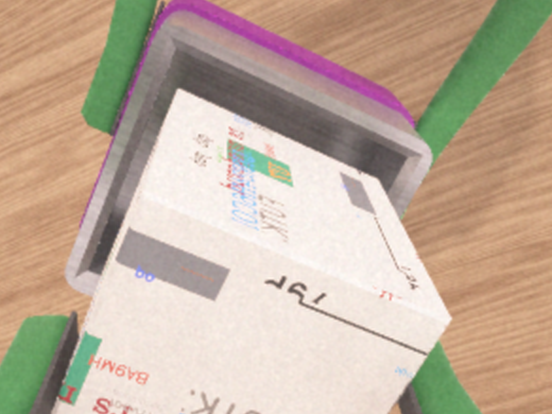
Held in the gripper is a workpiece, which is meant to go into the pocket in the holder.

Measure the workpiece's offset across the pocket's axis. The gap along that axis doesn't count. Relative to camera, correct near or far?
Near
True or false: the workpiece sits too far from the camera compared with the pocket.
True
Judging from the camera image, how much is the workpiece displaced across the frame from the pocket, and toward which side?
1.6 mm toward the left
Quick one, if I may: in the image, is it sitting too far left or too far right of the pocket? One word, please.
left
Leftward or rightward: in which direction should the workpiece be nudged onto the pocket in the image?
Rightward
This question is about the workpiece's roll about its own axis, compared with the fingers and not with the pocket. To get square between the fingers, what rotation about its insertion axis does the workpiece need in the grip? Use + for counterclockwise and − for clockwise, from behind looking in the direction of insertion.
23°
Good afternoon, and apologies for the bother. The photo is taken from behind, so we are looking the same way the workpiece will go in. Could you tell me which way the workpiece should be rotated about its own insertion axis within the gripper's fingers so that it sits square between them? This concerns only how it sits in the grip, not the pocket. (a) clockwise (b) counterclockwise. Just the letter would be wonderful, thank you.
b
